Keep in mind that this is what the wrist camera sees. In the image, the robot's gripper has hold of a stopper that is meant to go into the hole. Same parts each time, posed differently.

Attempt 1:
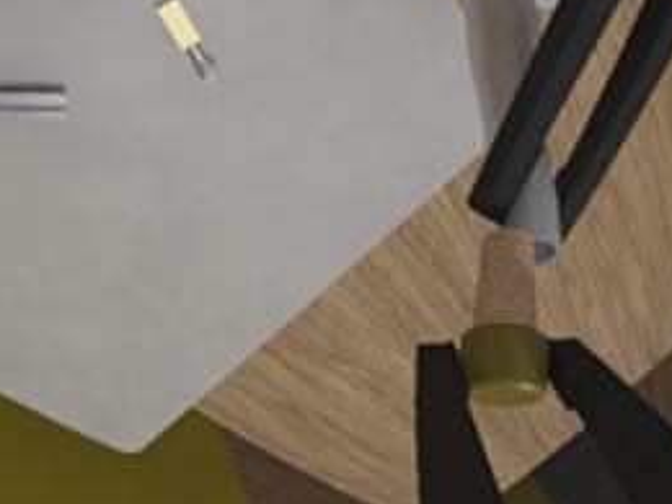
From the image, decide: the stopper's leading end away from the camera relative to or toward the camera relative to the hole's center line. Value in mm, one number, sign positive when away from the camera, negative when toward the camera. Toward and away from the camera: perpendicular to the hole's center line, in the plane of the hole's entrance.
-9
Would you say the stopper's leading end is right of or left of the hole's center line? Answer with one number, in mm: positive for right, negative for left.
-4
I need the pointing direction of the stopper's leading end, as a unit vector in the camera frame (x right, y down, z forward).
[0.12, -0.87, 0.47]

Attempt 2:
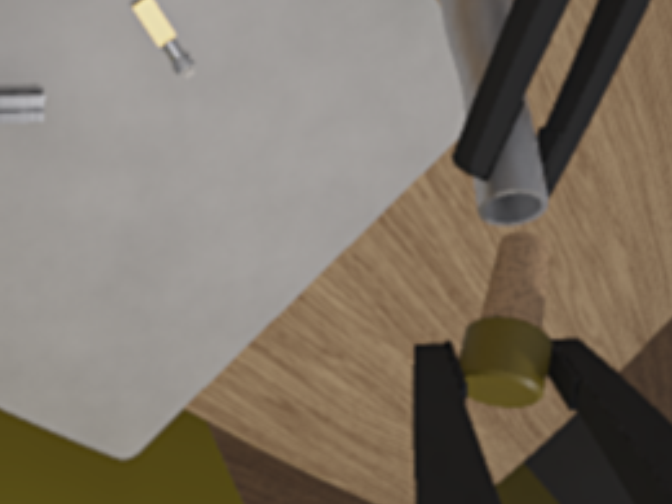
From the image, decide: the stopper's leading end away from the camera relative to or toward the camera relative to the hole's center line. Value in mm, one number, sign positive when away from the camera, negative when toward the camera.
-2
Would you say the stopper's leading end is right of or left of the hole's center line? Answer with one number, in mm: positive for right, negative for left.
1
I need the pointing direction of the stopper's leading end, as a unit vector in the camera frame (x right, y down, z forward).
[0.27, -0.80, 0.54]

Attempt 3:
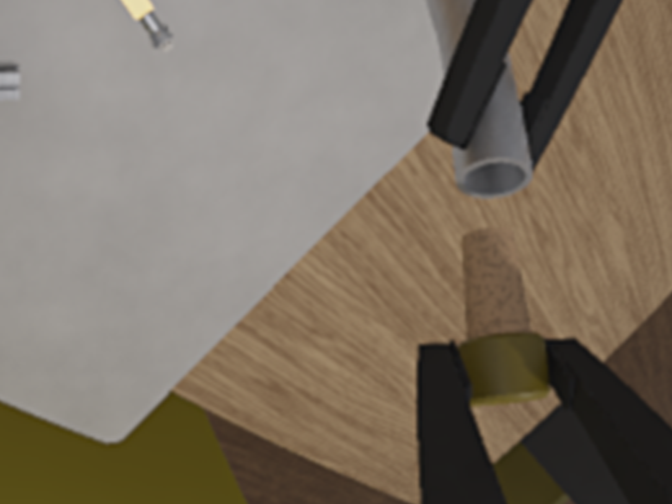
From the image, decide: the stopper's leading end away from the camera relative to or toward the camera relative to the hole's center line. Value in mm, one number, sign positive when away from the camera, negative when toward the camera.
4
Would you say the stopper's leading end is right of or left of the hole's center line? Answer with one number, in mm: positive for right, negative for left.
-3
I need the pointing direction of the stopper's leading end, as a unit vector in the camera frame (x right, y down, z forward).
[-0.06, -0.94, 0.34]

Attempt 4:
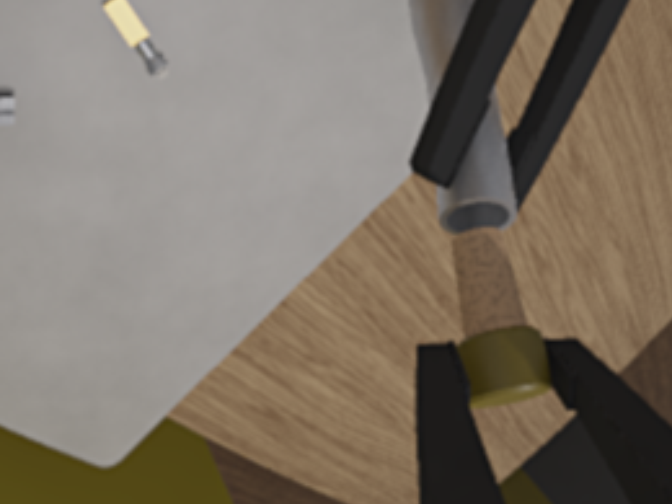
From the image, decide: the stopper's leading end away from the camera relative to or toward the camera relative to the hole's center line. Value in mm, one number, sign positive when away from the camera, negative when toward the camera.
5
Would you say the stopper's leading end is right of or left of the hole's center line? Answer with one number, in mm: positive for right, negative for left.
-1
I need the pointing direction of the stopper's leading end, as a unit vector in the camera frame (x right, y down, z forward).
[-0.13, -0.90, 0.41]

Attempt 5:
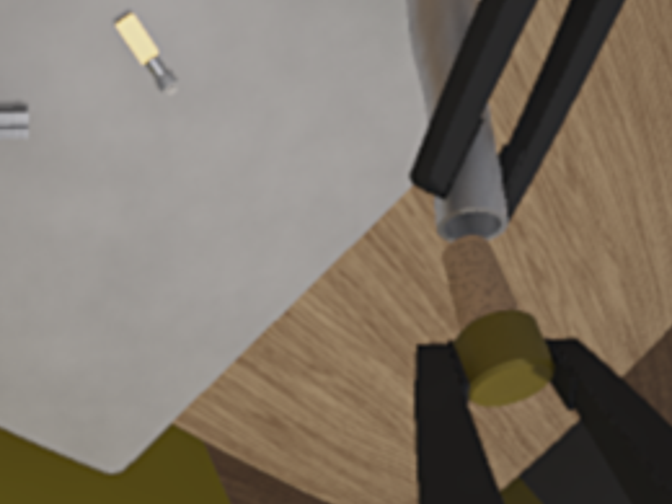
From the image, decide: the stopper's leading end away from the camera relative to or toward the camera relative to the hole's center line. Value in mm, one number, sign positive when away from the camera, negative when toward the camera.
-1
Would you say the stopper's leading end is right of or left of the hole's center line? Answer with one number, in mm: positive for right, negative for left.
-2
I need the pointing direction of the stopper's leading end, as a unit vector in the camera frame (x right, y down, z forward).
[-0.17, -0.72, 0.67]

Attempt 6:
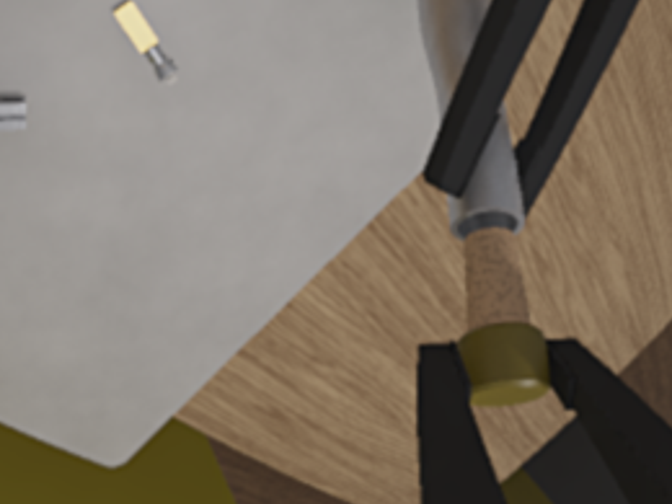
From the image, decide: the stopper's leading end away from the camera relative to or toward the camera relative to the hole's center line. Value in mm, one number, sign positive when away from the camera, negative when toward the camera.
0
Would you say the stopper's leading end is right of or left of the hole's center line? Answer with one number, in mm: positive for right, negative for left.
0
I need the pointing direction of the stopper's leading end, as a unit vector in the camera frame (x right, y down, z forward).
[-0.02, -0.87, 0.49]

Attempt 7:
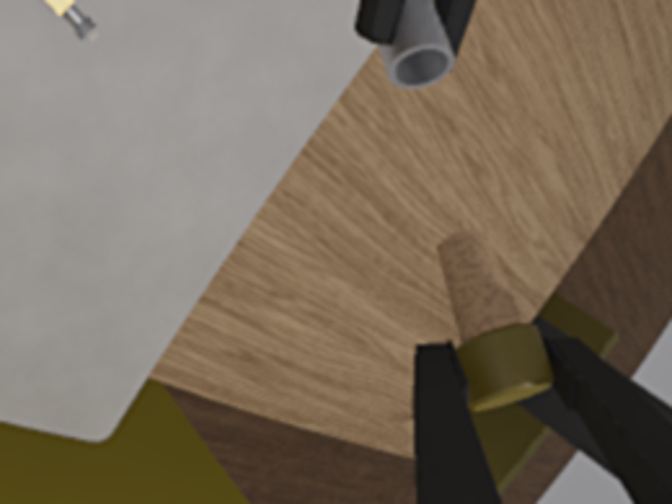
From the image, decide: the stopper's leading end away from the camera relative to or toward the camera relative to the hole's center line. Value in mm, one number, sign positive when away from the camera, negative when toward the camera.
4
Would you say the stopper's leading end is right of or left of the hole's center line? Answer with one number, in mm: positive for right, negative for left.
-5
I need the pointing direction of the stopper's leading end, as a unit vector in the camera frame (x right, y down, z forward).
[-0.25, -0.88, 0.42]
